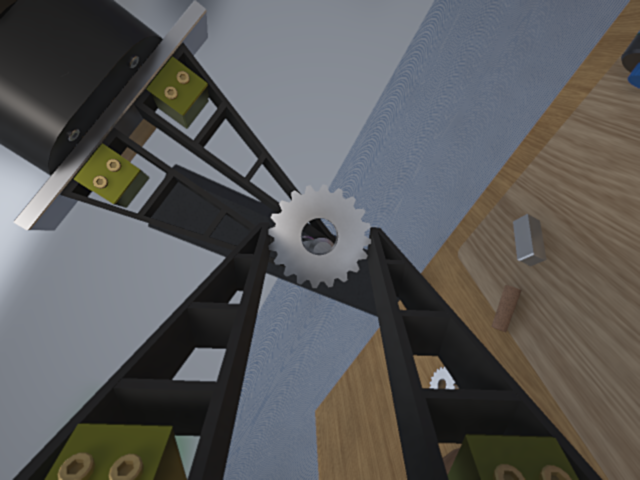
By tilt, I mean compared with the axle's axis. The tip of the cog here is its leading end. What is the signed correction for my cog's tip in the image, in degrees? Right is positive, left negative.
-10°
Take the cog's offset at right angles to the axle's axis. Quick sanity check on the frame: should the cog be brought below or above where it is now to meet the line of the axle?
Below
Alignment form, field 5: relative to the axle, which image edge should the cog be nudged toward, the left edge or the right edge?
Right edge
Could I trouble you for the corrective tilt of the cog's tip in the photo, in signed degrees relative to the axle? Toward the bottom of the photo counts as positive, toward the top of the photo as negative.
+5°
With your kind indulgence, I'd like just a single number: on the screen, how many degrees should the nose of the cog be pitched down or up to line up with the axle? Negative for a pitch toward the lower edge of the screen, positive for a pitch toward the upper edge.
-5°
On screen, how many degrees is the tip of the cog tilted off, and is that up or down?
5°, up
